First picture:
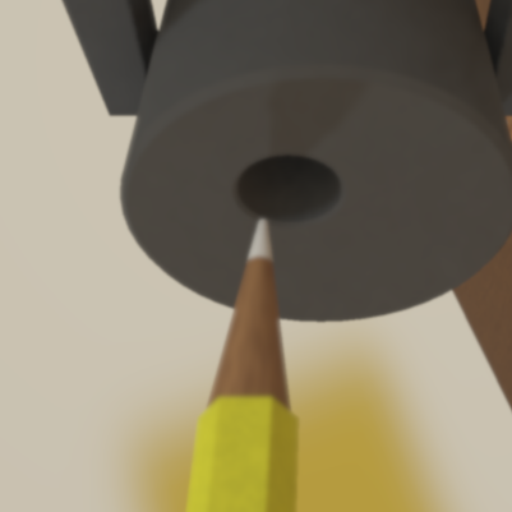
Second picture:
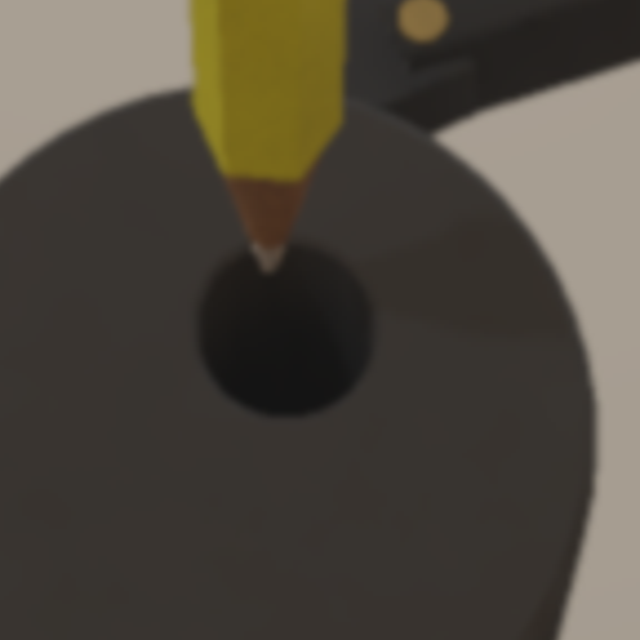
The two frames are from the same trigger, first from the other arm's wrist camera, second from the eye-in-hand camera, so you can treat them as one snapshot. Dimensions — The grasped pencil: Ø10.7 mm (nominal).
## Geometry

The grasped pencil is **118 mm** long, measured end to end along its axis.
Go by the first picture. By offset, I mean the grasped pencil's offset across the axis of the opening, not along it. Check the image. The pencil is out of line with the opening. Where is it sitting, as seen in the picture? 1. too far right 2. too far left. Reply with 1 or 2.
2

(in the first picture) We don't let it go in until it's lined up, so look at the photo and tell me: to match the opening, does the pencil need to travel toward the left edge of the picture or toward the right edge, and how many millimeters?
Toward the right edge, 3.3 mm
